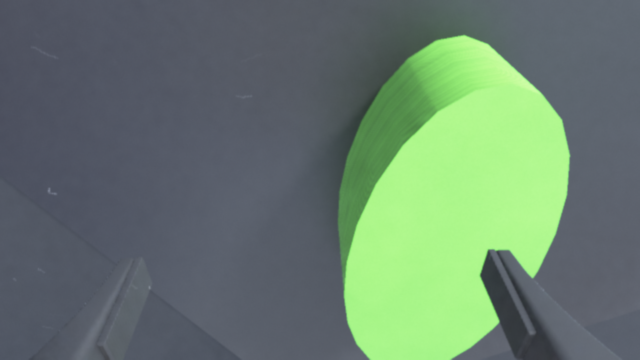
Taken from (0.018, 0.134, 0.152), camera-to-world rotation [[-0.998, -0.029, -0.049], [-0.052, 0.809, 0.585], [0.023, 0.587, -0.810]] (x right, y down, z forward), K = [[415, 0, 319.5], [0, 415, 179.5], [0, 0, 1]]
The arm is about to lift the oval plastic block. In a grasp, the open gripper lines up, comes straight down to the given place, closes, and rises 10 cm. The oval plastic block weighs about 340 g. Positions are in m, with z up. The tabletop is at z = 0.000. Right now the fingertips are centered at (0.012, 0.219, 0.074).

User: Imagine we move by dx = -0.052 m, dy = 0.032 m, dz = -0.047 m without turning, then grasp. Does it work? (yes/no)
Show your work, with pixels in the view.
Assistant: Open fingertips: (324, 239) and (544, 234)
Their height above the table: 0.027 m
Way in: clear.
The fingers overlap it by 0.017 m from their tips.
Width at the pads: 0.074 m
Once gripped, the pads press on it head-on.
Weight: about 340 g
Center of mass: (430, 227), 0.002 m horizontally from the middle of where it's gripped
The pads can hold that.
Answer: yes

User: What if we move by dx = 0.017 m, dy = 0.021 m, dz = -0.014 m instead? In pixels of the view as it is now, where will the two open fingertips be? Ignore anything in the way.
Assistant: (121, 278) and (400, 271)

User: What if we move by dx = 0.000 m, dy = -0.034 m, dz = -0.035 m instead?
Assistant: (163, 101) and (474, 95)

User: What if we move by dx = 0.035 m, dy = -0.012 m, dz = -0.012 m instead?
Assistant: (22, 204) and (356, 197)

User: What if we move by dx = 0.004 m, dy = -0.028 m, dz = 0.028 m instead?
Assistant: (45, 284) and (557, 272)
